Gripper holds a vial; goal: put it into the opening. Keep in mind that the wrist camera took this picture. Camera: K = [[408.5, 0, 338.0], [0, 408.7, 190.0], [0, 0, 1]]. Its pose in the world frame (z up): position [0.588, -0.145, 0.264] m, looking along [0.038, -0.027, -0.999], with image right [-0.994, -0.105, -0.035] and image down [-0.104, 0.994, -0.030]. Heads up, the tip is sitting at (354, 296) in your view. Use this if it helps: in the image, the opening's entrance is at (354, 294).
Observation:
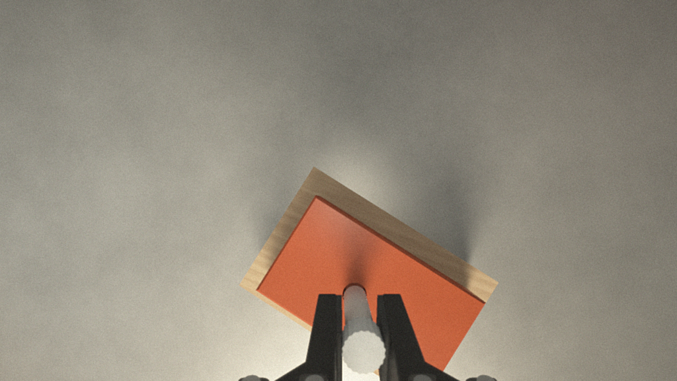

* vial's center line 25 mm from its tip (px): (357, 313)
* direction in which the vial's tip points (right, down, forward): [0.00, 0.01, 1.00]
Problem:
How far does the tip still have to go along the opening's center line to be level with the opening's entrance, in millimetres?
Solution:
Unclear from nearly end-on: roughly 0 to 16 mm. A side view would settle it.
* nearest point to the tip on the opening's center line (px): (354, 295)
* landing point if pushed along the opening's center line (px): (354, 295)
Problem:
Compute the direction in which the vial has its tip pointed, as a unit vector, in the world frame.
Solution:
[0.04, -0.02, -1.00]
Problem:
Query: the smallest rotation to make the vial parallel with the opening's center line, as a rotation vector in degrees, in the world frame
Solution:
[1, 2, 0]
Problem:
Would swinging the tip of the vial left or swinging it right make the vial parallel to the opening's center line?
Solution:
right
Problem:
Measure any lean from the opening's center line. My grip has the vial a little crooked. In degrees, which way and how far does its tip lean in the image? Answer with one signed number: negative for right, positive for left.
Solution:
2.0°
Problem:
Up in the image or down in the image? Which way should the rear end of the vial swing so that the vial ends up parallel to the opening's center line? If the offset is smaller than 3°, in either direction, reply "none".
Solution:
none
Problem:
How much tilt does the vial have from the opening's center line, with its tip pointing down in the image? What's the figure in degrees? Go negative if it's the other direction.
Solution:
-1.3
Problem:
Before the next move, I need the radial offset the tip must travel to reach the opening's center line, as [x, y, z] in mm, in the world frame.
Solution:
[0.1, -0.3, 0.0]
